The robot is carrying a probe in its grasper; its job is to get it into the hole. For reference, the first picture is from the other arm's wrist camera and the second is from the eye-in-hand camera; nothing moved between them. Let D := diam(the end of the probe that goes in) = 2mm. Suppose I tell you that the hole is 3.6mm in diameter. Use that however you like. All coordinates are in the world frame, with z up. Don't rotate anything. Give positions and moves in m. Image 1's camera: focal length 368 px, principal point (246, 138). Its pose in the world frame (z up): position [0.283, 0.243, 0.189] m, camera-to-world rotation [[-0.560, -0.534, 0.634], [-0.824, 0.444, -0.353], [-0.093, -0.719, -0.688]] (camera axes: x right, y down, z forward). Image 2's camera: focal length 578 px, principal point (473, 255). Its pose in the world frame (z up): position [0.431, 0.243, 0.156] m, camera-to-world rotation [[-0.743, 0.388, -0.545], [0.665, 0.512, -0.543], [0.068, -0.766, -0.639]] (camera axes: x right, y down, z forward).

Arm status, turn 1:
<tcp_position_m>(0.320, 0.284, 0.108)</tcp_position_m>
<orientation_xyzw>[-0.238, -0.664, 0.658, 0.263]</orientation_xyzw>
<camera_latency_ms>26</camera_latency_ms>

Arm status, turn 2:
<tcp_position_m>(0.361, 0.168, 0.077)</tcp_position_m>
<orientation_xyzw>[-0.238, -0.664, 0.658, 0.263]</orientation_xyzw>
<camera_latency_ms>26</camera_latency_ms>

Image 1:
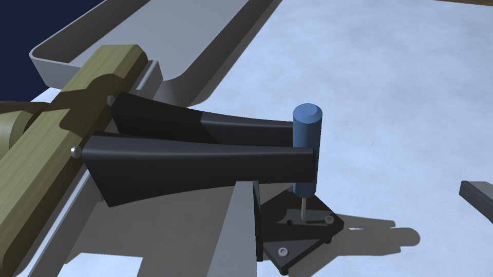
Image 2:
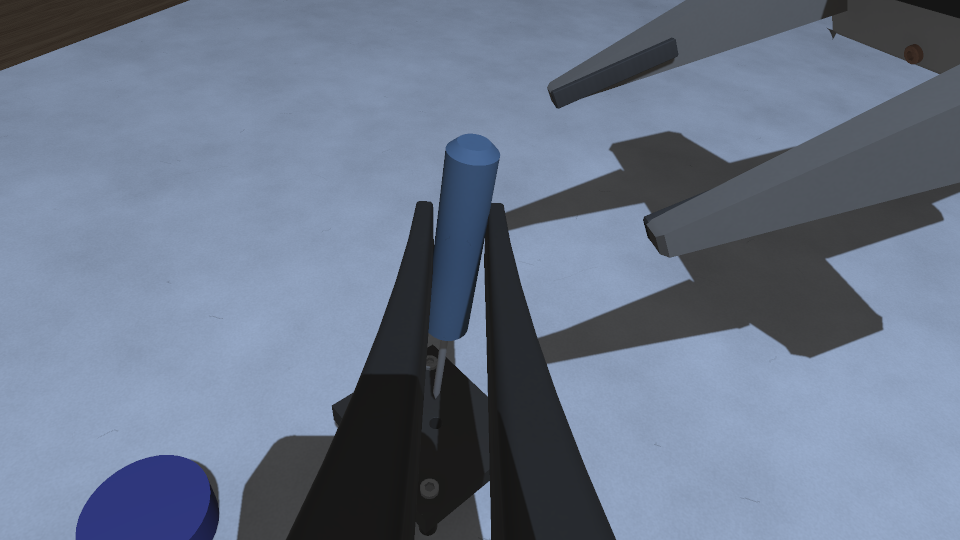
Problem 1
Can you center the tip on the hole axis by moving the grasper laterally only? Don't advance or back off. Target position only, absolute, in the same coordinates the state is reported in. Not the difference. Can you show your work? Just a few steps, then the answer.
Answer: Now at (0.361, 0.168, 0.077)
Move by (0.004, 0.005, 0.000)
x: 0.361 + 0.004 = 0.365
y: 0.168 + 0.005 = 0.173
z: 0.077 + 0.000 = 0.077
Answer: (0.365, 0.173, 0.077)

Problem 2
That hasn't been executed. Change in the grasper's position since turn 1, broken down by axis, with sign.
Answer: (0.041, -0.116, -0.031)

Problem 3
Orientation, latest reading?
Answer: [-0.238, -0.664, 0.658, 0.263]
